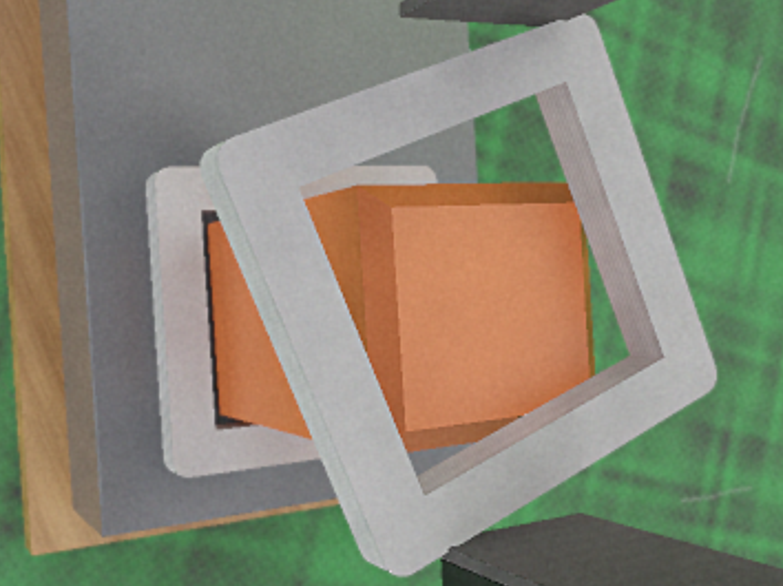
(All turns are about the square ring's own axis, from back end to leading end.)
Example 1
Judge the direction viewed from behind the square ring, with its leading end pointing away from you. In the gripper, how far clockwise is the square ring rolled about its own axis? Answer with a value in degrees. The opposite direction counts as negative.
-20
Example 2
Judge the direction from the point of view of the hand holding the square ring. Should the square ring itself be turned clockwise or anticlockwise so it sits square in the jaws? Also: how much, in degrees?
clockwise, 20 degrees
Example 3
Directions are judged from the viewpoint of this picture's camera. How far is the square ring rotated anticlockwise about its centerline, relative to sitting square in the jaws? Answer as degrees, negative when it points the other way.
20
